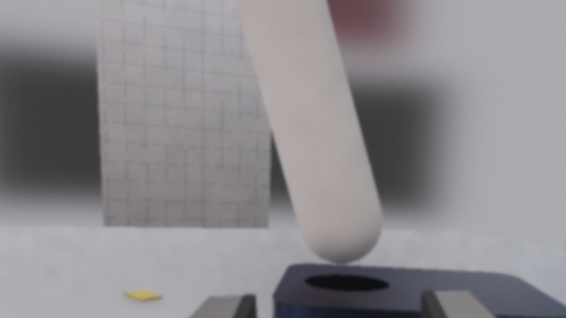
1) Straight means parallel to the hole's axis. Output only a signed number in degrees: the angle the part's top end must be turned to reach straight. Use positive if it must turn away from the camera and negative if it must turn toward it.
-5

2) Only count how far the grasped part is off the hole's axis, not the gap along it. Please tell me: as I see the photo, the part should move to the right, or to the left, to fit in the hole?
To the left

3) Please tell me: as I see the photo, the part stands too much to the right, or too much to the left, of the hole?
Too much to the right

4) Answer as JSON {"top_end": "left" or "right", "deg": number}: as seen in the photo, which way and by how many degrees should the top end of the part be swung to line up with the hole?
{"top_end": "right", "deg": 18}

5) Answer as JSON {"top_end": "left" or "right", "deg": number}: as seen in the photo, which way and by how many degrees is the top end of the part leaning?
{"top_end": "left", "deg": 18}
